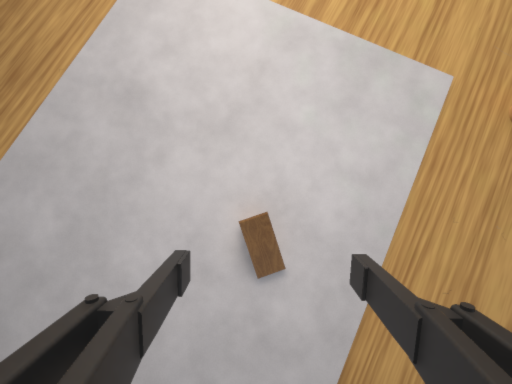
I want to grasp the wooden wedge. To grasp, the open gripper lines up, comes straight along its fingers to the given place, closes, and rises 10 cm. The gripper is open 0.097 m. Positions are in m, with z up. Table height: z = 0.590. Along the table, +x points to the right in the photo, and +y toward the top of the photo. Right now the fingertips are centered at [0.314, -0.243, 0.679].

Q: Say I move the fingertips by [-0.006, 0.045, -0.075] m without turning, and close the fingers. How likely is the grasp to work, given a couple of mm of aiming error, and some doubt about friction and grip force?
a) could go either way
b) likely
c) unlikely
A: a
